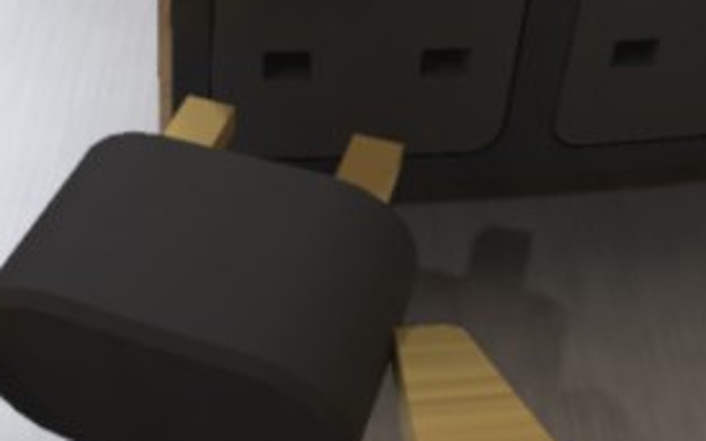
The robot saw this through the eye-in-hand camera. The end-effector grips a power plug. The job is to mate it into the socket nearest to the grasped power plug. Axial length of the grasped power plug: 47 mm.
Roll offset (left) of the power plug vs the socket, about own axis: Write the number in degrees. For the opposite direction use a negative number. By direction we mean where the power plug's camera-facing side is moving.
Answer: 0.0
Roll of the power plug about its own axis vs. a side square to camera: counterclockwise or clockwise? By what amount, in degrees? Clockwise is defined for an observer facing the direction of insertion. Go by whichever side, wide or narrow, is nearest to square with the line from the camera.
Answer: Counterclockwise, 17.3°
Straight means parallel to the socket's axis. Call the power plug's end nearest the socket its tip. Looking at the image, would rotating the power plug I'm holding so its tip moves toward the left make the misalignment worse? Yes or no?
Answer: No
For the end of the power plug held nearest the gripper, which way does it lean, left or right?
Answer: left
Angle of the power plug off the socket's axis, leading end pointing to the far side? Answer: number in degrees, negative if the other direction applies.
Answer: 5.0
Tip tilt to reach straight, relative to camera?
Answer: 5.0° toward the camera.
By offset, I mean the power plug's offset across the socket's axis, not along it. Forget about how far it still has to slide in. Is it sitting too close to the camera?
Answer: Yes
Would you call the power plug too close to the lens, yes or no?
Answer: Yes
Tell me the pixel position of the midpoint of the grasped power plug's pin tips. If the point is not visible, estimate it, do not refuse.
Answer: (294,130)
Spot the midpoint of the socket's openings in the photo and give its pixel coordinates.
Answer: (367,64)
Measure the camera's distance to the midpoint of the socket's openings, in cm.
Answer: 15.8 cm
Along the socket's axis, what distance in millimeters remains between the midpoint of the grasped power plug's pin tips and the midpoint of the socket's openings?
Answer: 14 mm
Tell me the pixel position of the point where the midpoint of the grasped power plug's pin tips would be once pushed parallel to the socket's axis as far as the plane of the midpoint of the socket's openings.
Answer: (285,64)
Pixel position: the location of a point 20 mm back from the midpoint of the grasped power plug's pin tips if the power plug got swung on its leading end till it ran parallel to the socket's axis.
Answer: (307,242)
